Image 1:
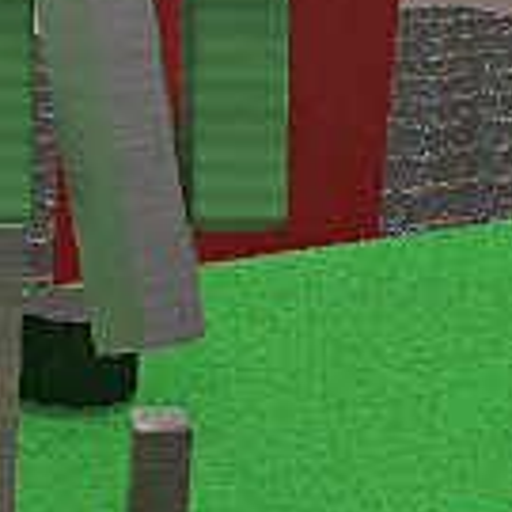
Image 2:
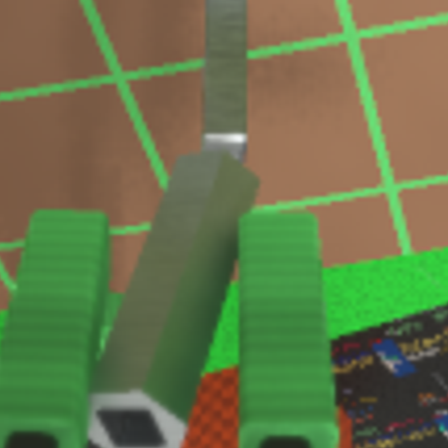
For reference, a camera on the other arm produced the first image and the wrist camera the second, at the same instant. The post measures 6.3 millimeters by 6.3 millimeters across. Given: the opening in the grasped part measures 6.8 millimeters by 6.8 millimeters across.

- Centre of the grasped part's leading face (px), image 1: (152, 341)
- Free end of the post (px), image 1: (161, 414)
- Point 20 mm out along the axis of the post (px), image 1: (172, 234)
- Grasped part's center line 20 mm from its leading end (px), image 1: (121, 157)
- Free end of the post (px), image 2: (224, 152)
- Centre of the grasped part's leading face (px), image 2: (215, 184)
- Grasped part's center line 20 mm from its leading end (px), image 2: (182, 280)
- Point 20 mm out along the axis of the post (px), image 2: (222, 263)
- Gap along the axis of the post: 7.6 mm
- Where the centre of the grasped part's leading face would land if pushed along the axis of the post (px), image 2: (215, 143)
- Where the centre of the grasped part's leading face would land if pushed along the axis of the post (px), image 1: (148, 409)
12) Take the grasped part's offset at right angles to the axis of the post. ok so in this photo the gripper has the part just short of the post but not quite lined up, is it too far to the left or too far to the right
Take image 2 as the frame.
too far to the left
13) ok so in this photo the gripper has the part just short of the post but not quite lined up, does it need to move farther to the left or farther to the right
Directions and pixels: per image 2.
farther to the right
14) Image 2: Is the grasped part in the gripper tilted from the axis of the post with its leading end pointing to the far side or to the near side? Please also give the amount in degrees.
10° to the far side
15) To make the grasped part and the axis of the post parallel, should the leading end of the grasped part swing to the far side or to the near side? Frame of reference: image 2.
Near side
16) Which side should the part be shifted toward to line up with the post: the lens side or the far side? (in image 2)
the far side
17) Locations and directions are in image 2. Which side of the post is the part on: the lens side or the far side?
the lens side
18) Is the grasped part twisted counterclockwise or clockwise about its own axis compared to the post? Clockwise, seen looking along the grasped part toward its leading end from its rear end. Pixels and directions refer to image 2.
Counterclockwise
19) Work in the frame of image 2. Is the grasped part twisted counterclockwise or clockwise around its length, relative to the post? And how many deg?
22° counterclockwise
